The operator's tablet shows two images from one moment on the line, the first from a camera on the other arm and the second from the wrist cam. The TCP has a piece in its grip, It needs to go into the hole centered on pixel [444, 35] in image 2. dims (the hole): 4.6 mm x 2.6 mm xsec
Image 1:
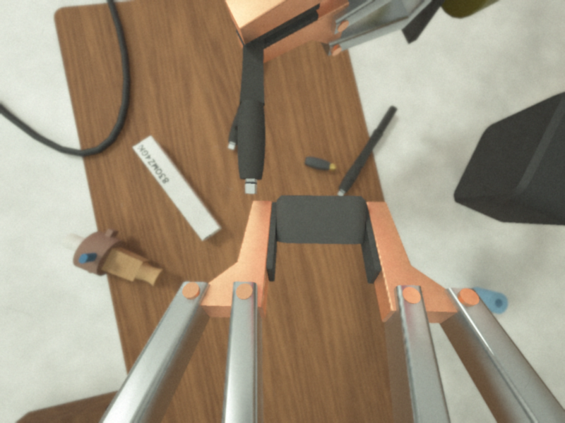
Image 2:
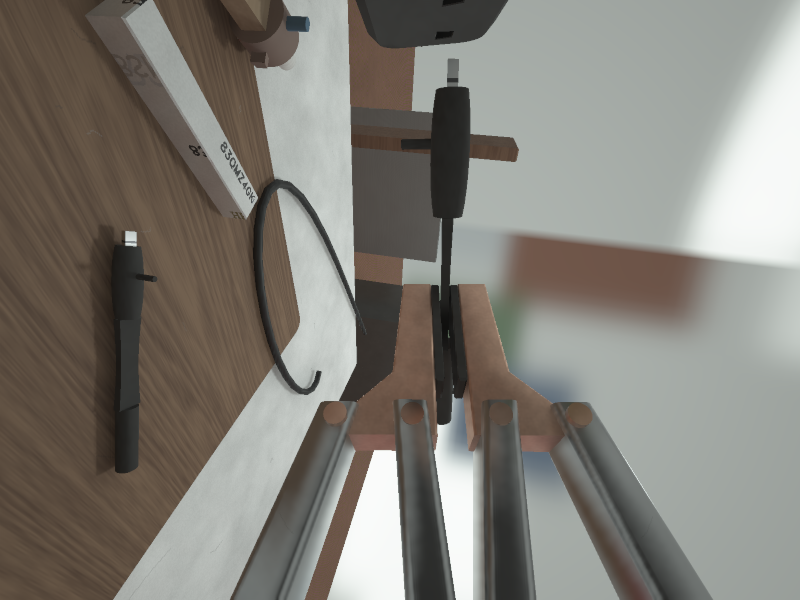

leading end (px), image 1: (250, 193)
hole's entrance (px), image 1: (297, 195)
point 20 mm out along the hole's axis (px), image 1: (297, 139)
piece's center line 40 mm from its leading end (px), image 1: (252, 78)
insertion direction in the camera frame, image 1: [-0.01, 1.00, 0.09]
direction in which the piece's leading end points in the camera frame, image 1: [-0.02, 1.00, 0.03]
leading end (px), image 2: (453, 60)
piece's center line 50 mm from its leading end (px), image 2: (444, 289)
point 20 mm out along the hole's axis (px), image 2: (446, 166)
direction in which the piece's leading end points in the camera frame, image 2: [-0.01, -0.92, -0.39]
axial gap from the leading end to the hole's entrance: 0.5 mm
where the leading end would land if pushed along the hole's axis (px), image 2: (453, 57)
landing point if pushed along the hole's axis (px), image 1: (250, 195)
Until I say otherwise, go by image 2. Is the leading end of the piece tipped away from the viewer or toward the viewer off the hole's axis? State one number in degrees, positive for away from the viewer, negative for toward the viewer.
1
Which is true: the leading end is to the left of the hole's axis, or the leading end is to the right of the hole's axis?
right
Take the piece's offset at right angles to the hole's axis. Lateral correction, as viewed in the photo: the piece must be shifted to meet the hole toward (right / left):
Left
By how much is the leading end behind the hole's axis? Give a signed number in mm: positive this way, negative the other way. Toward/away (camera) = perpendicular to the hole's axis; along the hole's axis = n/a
16.6
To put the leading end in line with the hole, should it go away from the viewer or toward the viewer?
toward
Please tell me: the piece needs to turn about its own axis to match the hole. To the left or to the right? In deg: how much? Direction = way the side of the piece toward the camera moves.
right, 5°
